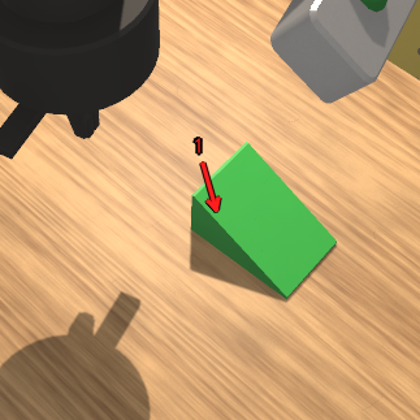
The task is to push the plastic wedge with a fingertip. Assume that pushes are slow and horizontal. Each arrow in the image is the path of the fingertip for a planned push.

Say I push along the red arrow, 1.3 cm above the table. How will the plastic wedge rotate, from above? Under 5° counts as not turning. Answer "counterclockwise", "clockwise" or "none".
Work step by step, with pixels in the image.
The push goes from (202, 163) to (216, 209).
In the image, it goes mostly down.
The center of mass is at (251, 215).
The push's line passes left of the center of mass.
Pushing down, left of the center of mass, turns it counterclockwise.
Answer: counterclockwise
